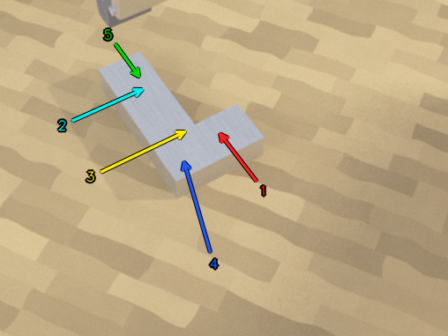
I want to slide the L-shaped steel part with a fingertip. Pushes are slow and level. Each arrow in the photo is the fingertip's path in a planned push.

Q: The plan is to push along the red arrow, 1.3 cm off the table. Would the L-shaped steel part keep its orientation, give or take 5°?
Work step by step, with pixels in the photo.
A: The push goes from [256, 180] to [220, 134].
In the photo, it goes mostly up.
The center of mass is at [174, 126]. Projected to the push's height, it's at [173, 121].
The push's line passes right of the center of mass.
Pushing up, right of the center of mass, turns it counterclockwise.
Answer: No
